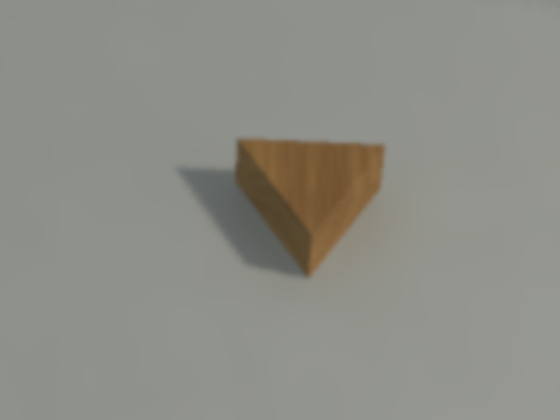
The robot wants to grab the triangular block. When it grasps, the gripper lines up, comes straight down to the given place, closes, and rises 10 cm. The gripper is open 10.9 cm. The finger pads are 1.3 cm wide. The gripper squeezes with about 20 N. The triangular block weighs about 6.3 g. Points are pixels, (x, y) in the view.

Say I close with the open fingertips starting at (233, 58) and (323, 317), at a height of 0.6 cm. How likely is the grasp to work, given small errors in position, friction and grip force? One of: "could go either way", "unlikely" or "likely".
likely
